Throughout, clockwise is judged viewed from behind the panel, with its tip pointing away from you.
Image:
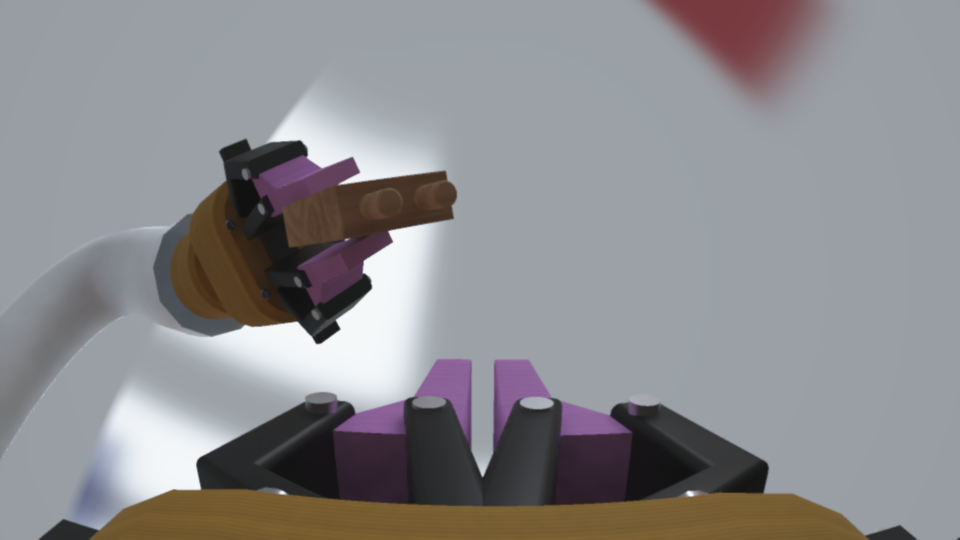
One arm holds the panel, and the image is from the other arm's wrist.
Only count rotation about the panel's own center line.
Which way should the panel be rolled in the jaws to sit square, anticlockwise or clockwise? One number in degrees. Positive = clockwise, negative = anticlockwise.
16
